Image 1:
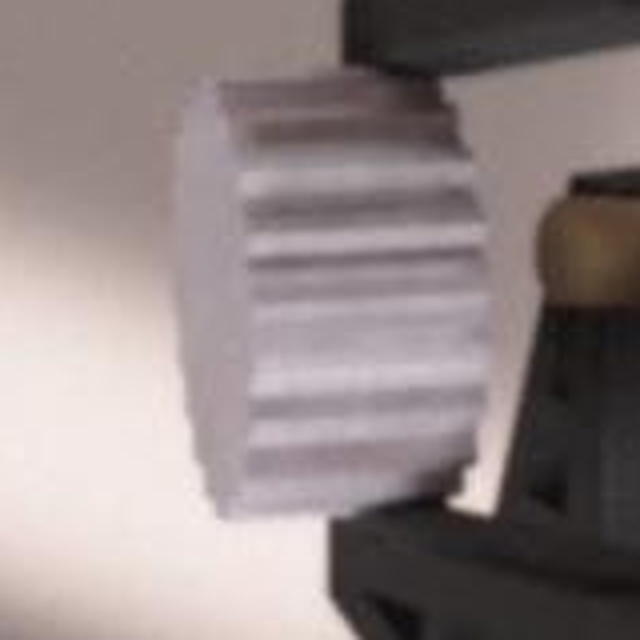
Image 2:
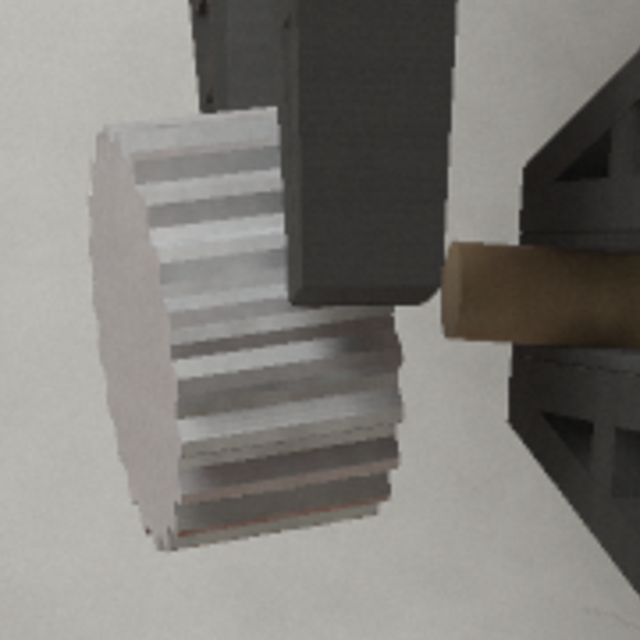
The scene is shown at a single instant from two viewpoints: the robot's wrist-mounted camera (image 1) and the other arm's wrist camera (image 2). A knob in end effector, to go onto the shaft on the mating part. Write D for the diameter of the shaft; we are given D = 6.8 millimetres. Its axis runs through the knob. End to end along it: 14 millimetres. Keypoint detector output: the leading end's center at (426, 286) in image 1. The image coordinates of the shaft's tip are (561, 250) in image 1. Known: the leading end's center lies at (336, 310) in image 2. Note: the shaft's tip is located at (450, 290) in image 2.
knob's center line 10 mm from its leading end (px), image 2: (188, 330)
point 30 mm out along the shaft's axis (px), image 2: (1, 261)
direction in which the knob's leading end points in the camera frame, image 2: [0.94, -0.12, 0.33]
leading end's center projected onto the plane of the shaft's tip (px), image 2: (457, 317)
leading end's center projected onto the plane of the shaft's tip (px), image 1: (540, 289)
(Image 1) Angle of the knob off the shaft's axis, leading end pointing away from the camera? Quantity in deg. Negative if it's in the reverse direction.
-12
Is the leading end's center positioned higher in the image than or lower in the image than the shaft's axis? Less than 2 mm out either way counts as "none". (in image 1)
lower
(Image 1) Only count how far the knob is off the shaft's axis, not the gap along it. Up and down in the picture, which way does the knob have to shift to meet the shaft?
Up
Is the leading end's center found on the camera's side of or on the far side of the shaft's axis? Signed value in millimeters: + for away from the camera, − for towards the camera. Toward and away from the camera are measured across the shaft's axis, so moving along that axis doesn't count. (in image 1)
2.4
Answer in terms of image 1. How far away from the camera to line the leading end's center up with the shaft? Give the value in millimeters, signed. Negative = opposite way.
-2.4
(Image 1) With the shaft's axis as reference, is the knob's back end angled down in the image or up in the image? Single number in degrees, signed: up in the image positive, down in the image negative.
-5
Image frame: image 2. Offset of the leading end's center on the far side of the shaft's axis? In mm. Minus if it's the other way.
-2.9
